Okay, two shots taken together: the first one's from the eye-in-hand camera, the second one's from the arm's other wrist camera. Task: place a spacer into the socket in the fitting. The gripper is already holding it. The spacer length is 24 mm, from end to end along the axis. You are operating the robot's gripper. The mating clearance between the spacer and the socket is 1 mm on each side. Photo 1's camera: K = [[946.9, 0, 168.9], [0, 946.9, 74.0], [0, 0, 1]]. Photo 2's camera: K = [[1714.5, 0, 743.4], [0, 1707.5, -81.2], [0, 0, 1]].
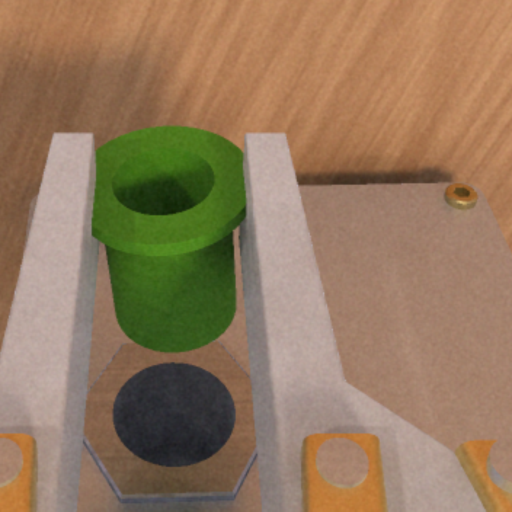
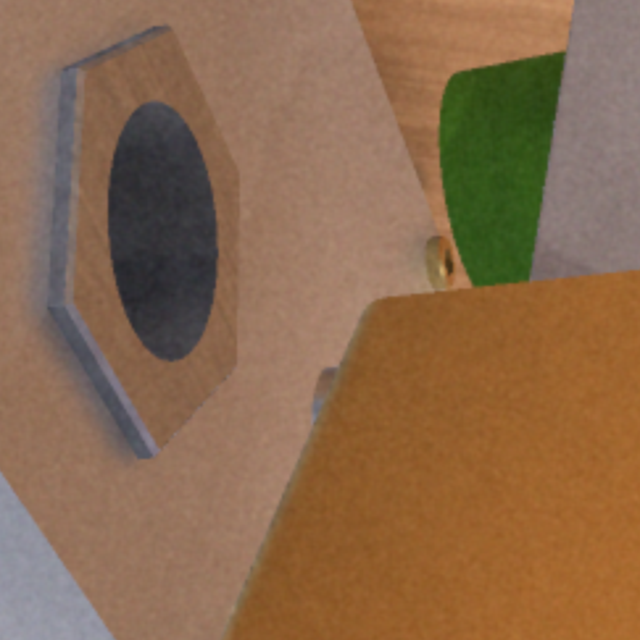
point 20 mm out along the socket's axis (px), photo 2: (421, 195)
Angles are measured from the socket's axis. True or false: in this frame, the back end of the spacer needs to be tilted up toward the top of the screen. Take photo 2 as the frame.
False
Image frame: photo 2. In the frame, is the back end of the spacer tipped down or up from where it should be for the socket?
up
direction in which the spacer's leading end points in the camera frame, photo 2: [-0.97, 0.20, 0.11]
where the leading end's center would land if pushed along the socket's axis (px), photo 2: (168, 228)
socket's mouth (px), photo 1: (174, 411)
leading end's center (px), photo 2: (479, 187)
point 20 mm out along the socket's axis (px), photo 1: (174, 326)
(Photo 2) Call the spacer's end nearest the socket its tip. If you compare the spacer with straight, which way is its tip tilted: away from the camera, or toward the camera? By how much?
Away from the camera, 3 degrees
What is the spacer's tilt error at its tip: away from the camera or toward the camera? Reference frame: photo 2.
The tip is off by 3° away from the camera.
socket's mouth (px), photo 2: (166, 229)
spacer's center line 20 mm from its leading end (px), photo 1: (165, 201)
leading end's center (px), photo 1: (175, 304)
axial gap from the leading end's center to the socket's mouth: 24.5 mm
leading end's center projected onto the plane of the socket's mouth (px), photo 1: (175, 410)
